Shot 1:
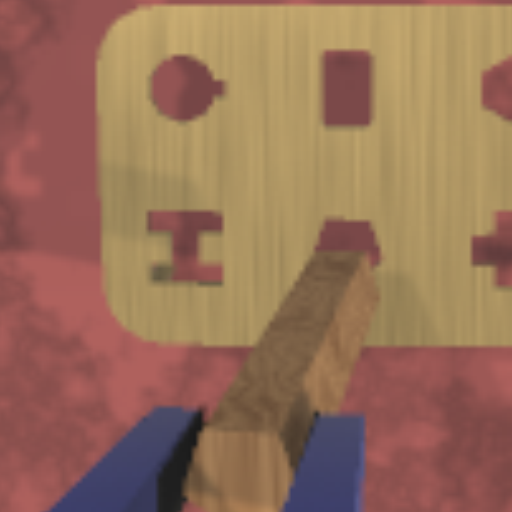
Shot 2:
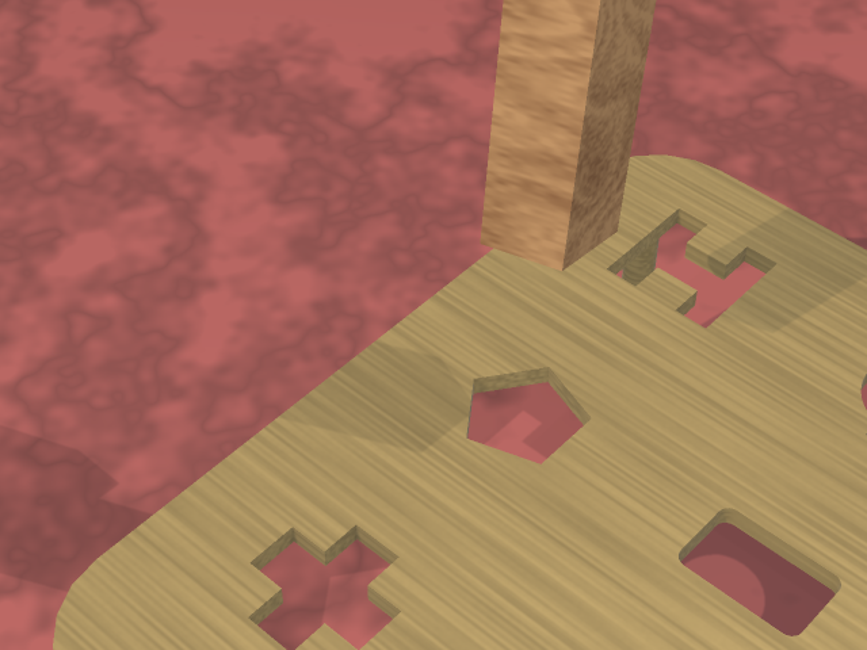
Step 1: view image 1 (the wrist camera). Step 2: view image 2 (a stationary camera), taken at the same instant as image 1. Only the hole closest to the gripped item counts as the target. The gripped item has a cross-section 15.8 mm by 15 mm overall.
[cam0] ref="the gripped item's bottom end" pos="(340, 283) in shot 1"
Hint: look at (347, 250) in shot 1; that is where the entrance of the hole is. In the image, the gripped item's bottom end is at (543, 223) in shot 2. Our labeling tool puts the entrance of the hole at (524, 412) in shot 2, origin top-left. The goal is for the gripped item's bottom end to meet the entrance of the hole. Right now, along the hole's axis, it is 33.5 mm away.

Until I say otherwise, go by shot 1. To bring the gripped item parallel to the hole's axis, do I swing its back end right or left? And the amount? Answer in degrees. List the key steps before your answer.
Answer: Tip at (340, 283)
50 mm back along its center line: (301, 360)
If it were straight, that would be at (326, 360)
The difference has a component of 24.9 px left
At about 6.2 px/mm, that's 24.9 / 6.2 = 4.0 mm
Its back end leans asin(4.0 / 50) = 5° that way, so its tip points right
So: 5° right
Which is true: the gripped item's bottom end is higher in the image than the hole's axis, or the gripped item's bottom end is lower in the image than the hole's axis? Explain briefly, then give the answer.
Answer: Tip at (340, 283), hole at (347, 250)
Gap along the axis ≈ 33.5 mm
Pushed straight in, it lands at (347, 245)
Its miss has a component of 4.4 px up in the image
Scale that way ≈ 4.38 px/mm
Offset = 4.4 / 4.38 = 1.0 mm
So: Higher
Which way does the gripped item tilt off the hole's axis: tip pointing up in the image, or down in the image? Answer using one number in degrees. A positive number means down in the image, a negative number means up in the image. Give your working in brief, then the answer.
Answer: Tip at (340, 283)
50 mm back along its center line: (301, 360)
If it were straight, that would be at (326, 360)
The difference has a component of 0.7 px down in the image
At about 5.83 px/mm, that's 0.7 / 5.83 = 0.1 mm
Its back end leans asin(0.1 / 50) = 0° that way
So: 0
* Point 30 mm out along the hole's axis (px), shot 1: (341, 283)
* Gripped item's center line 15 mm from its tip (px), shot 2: (557, 113)
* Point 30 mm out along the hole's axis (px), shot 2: (535, 241)
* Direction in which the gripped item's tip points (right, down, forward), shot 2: [-0.05, 0.73, 0.68]
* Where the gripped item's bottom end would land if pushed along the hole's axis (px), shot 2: (530, 416)
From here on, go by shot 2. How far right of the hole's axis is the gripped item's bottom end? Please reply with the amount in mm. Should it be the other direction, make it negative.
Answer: +0.8
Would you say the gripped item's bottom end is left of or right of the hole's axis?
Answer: Right
